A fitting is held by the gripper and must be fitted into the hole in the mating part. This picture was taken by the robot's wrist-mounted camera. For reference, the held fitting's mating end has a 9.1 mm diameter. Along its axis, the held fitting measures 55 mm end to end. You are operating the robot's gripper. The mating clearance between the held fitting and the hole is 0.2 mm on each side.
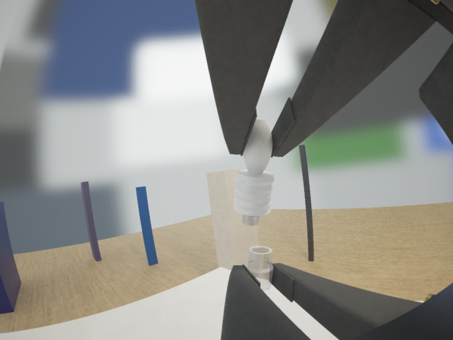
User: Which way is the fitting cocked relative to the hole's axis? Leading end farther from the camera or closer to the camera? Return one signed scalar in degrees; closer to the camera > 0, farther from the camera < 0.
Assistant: -11
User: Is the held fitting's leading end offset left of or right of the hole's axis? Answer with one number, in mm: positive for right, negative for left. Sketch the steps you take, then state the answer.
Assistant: Leading end at (250, 222), hole at (260, 249)
Gap along the axis ≈ 15.6 mm
Pushed straight in, it lands at (248, 248)
Its miss has a component of 11.9 px left
Scale that way ≈ 1.78 px/mm
Offset = 11.9 / 1.78 = 6.7 mm
Answer: -6.7
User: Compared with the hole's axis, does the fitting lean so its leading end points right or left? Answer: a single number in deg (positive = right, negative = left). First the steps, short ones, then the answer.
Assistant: Leading end at (250, 222)
50 mm back along its center line: (258, 129)
If it were straight, that would be at (254, 130)
The difference has a component of 4.7 px right
At about 1.92 px/mm, that's 4.7 / 1.92 = 2.4 mm
Its back end leans asin(2.4 / 50) = 3° that way, so its leading end points left
Answer: -3
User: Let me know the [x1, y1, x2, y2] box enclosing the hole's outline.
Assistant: [252, 246, 269, 252]
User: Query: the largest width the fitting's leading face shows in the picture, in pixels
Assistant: 16 px
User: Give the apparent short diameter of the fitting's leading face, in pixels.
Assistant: 7 px
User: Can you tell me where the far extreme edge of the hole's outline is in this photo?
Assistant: (260, 246)
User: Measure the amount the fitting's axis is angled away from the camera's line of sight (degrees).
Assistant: 65 deg
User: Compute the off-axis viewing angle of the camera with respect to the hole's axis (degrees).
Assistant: 70 deg
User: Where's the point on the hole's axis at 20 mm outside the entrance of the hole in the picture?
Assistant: (263, 215)
